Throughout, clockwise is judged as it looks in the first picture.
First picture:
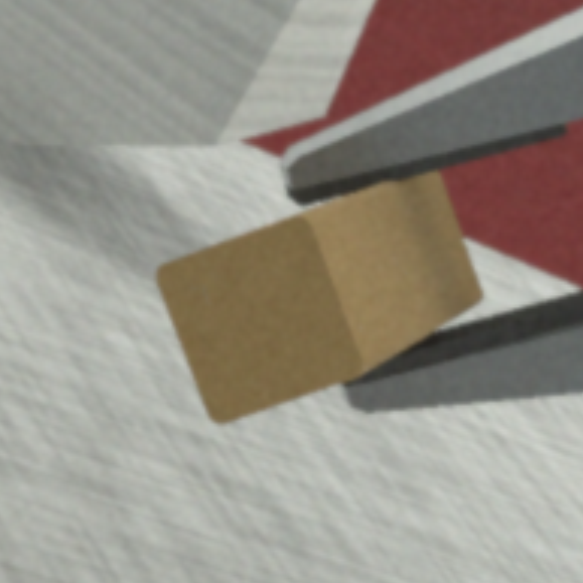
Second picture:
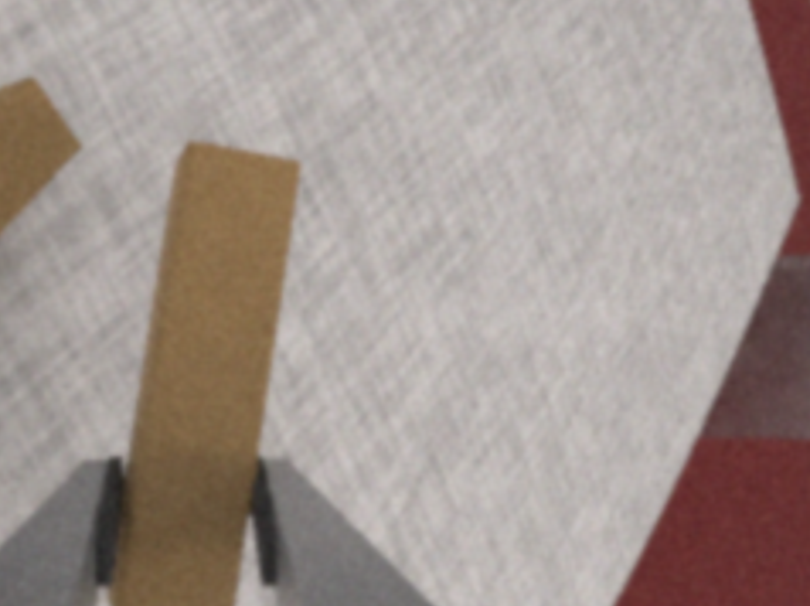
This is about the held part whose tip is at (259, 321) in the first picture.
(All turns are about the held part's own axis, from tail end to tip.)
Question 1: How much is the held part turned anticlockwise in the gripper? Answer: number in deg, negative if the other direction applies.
+8.3
